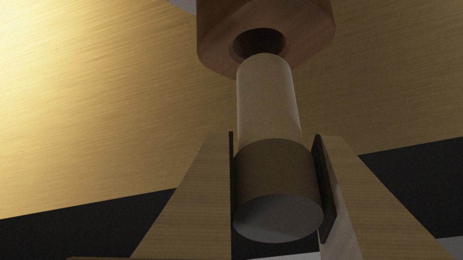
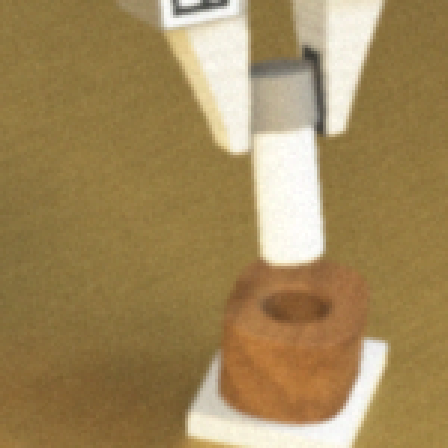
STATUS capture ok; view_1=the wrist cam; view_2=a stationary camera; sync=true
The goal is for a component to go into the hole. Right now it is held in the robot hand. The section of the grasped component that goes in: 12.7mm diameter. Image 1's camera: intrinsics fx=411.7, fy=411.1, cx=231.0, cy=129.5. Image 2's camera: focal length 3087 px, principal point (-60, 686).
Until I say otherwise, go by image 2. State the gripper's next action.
Tilt the component's tail end 10.4° right and 15.2° closer to the camera, pivoting on its leading end. Shift the component 1.5 mm right and 2.8 mm closer to the camera. Then guide it straight in.
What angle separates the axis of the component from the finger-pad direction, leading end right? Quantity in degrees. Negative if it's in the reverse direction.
0.0
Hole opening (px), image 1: (259, 48)
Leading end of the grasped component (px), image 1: (263, 73)
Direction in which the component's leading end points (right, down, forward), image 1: [-0.01, -0.72, 0.70]
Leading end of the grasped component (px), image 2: (292, 256)
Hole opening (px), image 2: (294, 302)
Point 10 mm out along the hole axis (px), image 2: (299, 262)
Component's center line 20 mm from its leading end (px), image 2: (284, 162)
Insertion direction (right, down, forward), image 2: [-0.01, 0.76, 0.65]
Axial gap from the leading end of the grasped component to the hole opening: 9.5 mm
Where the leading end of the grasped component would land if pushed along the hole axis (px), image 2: (288, 294)
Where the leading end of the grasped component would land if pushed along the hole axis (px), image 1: (260, 40)
